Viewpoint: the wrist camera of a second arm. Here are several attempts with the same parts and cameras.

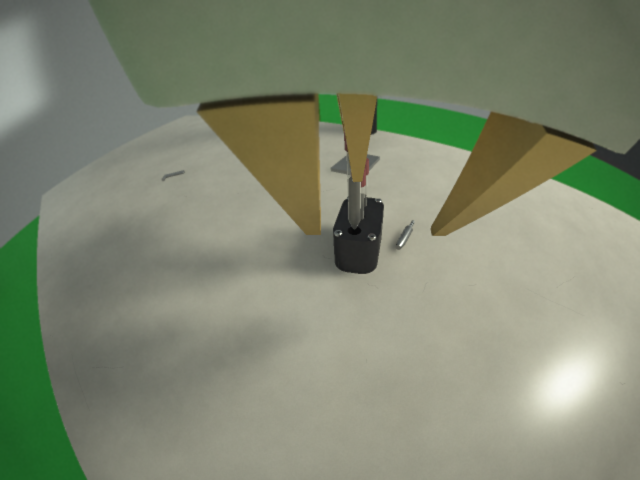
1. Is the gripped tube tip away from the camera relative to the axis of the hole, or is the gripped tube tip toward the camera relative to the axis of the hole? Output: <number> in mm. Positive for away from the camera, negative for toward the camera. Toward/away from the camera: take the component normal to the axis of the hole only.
0.0
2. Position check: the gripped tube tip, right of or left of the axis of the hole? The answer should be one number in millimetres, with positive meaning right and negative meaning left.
0.0
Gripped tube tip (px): (354, 228)
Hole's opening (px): (354, 230)

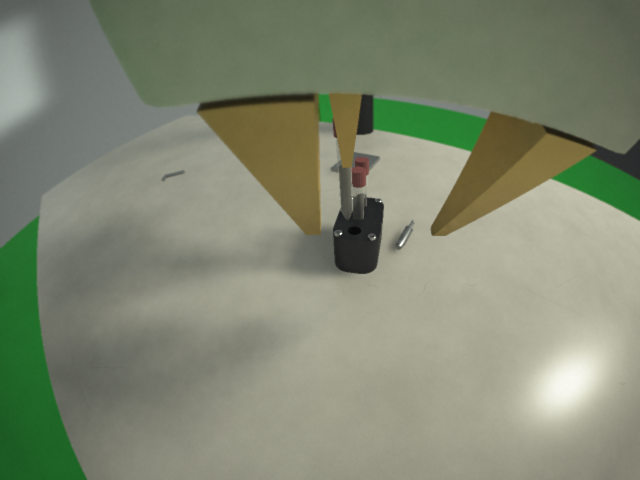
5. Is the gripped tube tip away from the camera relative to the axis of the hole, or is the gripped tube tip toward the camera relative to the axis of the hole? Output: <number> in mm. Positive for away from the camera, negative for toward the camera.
1.1
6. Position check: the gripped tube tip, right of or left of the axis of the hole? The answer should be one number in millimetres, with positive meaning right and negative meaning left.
-5.2
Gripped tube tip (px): (347, 218)
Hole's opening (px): (354, 230)

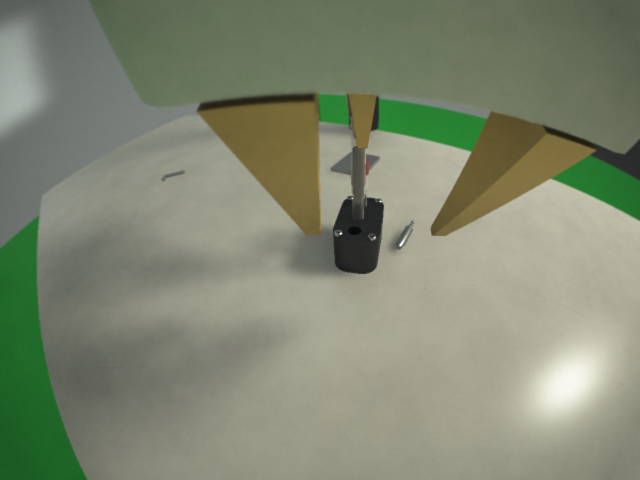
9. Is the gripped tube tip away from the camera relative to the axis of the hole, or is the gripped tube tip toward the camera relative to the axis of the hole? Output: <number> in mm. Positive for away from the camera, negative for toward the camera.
-2.5
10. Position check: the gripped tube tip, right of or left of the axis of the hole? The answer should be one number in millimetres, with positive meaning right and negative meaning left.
2.7
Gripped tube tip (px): (358, 204)
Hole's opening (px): (354, 230)

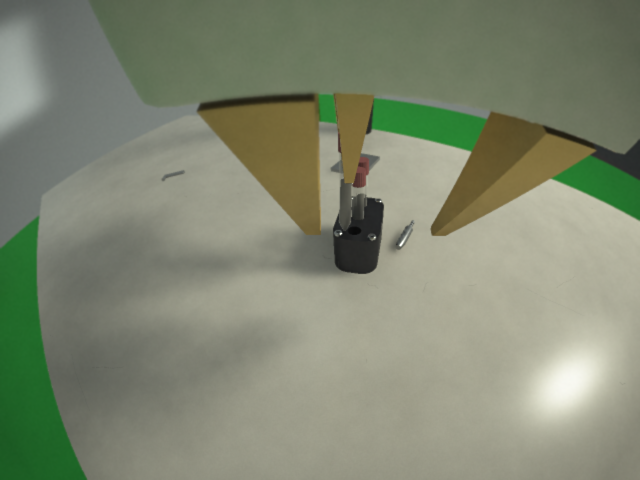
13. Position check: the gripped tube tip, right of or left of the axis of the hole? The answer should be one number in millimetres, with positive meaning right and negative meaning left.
-7.4
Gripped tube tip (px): (344, 230)
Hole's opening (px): (354, 230)

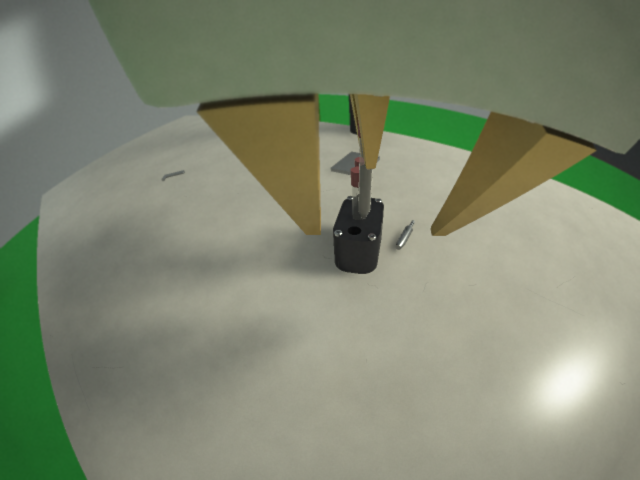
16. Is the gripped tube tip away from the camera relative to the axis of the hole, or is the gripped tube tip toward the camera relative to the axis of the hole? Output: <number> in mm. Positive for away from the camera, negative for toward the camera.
1.1
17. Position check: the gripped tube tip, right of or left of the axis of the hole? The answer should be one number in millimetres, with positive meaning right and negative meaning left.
6.7
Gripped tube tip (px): (363, 218)
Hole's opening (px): (354, 230)

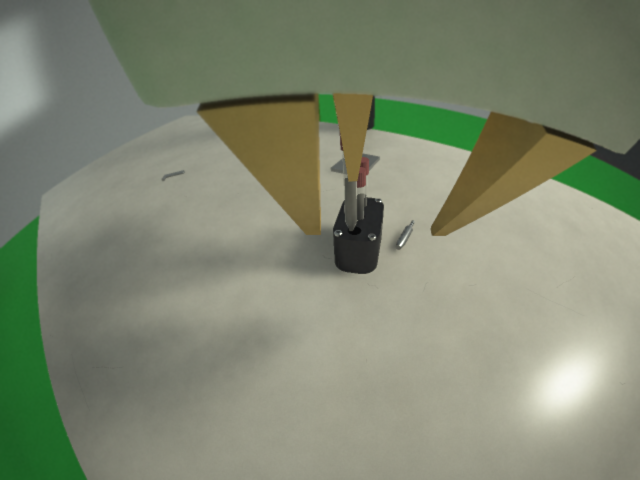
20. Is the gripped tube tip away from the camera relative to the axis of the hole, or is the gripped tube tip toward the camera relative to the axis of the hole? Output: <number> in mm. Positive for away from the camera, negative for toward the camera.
-0.3
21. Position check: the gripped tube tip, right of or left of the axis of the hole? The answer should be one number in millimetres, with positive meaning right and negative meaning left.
-2.4
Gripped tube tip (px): (351, 230)
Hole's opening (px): (354, 230)

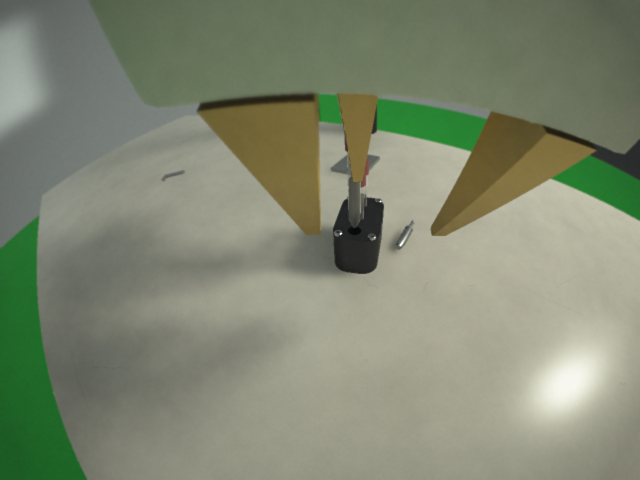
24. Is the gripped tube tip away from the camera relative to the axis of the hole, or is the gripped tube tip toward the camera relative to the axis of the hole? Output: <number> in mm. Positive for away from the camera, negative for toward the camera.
1.7
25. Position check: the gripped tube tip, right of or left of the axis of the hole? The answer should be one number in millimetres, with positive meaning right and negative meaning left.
0.1
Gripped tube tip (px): (354, 227)
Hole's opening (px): (354, 230)

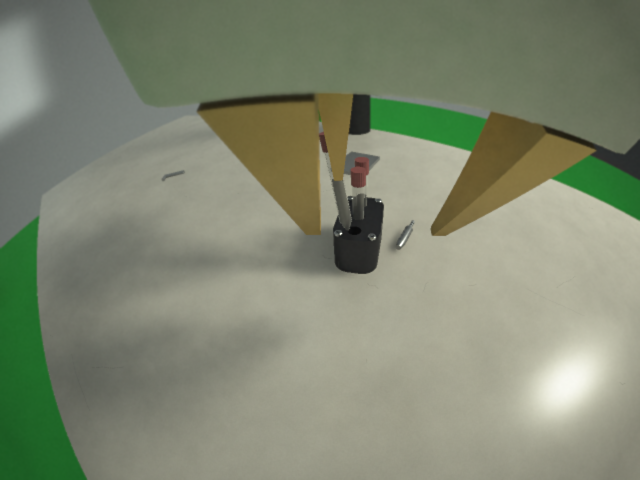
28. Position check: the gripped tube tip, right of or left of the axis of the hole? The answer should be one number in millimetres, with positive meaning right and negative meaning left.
-5.2
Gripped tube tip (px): (347, 229)
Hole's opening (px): (354, 230)
